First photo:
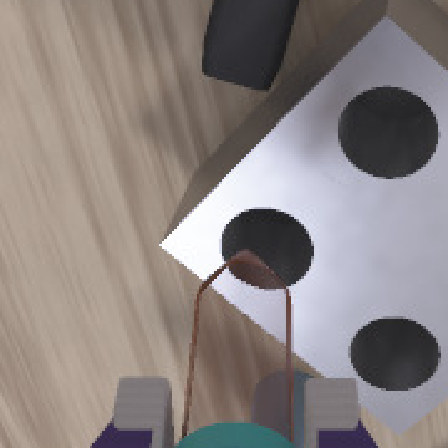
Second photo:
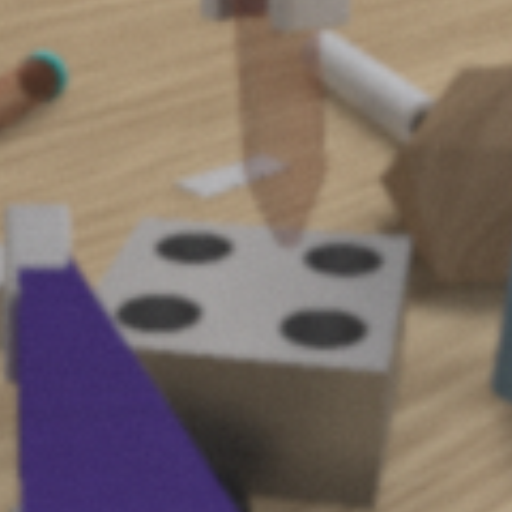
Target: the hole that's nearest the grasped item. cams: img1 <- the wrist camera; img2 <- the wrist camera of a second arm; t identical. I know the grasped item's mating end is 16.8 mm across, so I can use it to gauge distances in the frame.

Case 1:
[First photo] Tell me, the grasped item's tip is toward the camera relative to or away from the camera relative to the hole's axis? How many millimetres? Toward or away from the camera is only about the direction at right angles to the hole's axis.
Toward, 10 mm
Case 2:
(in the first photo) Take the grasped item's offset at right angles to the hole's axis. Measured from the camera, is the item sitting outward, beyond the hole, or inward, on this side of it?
Inward
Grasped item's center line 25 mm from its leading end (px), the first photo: [242, 337]
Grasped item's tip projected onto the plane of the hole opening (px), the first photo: [263, 205]
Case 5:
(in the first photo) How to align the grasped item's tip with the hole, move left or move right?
Right
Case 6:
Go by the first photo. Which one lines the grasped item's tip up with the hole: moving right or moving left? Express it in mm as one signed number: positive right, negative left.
3
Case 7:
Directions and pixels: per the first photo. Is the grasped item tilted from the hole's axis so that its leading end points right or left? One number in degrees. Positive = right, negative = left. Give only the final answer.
-8
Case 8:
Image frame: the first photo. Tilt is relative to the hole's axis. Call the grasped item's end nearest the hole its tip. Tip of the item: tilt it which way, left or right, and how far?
8° to the right
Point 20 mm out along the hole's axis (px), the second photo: [327, 243]
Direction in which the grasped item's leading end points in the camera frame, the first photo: [0.00, -0.53, 0.85]
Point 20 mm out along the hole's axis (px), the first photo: [250, 301]
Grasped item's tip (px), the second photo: [288, 245]
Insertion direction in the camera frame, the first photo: [0.14, -0.52, 0.84]
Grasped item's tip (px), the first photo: [245, 260]
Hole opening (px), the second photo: [323, 328]
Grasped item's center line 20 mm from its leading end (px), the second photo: [283, 150]
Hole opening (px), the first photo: [266, 249]
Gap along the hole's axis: 22 mm
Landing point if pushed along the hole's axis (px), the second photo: [285, 340]
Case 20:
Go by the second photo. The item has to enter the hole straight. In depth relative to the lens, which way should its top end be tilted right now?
Toward the lens
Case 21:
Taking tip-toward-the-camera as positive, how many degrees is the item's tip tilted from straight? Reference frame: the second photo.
7 degrees
